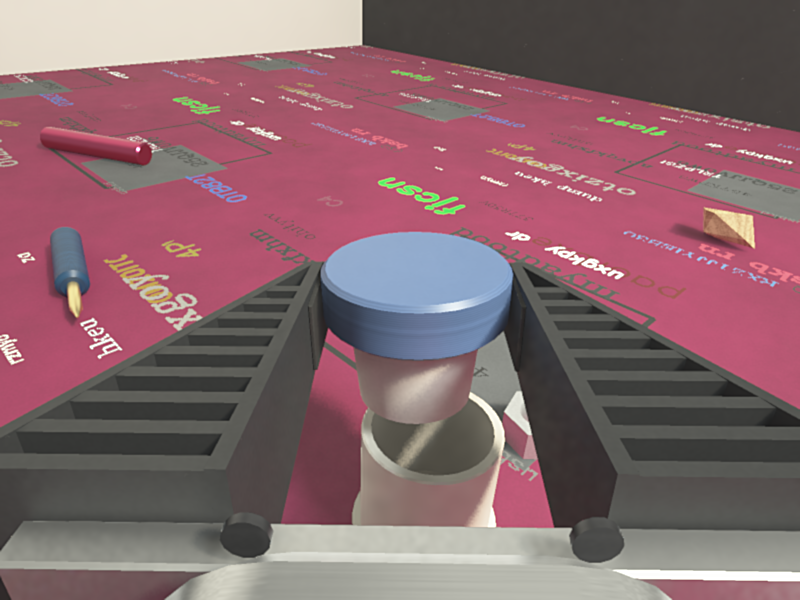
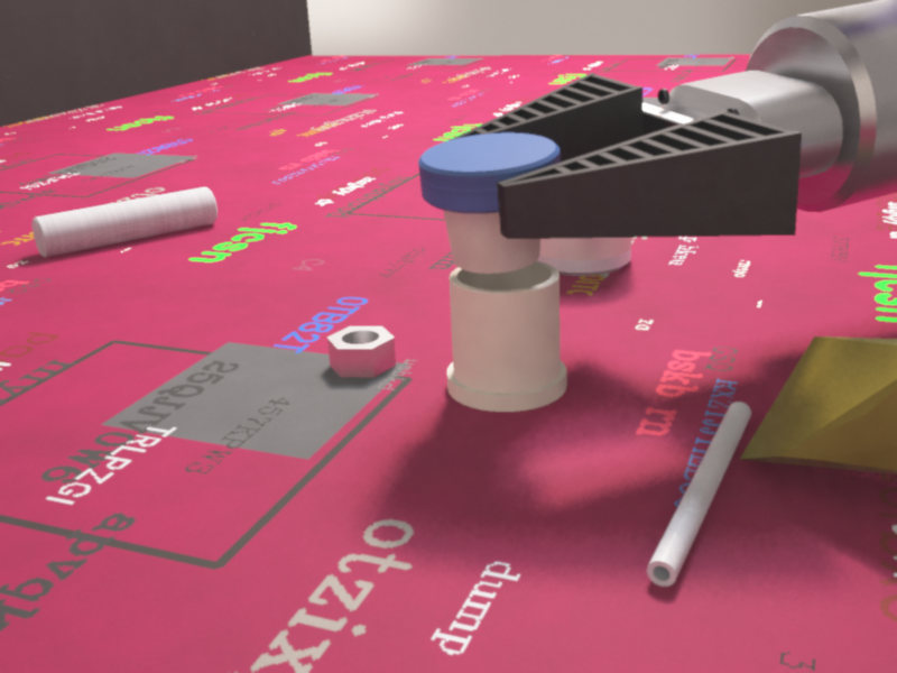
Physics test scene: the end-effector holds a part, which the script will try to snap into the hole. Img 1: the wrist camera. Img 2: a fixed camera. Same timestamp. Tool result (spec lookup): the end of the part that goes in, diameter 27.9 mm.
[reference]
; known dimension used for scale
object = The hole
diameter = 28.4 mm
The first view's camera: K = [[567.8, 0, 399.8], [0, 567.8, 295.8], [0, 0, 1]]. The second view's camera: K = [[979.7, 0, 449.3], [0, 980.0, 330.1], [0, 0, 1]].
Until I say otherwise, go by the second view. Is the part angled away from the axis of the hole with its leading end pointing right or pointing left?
right
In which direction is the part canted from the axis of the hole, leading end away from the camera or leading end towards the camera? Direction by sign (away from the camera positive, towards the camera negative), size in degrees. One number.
4
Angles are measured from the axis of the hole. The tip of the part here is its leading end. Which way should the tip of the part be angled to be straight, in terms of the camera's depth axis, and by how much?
Toward the camera, 4°
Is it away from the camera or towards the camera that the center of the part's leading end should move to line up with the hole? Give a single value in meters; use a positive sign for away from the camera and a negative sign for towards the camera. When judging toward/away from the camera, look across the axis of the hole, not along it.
0.0060
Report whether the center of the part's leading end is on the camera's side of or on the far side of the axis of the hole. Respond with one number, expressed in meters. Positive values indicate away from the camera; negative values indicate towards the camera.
-0.0060
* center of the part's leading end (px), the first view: (414, 388)
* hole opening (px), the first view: (432, 426)
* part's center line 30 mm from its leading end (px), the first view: (416, 268)
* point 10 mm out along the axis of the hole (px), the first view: (436, 393)
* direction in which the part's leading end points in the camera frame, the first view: [0.00, 0.89, 0.45]
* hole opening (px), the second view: (504, 274)
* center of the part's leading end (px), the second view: (496, 256)
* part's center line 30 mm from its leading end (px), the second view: (488, 155)
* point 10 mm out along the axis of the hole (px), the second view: (503, 241)
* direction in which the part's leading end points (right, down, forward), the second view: [0.09, 0.90, 0.43]
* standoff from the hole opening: 0.0075 m
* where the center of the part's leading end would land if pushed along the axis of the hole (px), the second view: (497, 280)
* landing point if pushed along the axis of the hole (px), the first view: (413, 412)
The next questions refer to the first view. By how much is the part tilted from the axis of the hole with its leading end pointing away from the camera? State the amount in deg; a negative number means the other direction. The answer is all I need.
-4
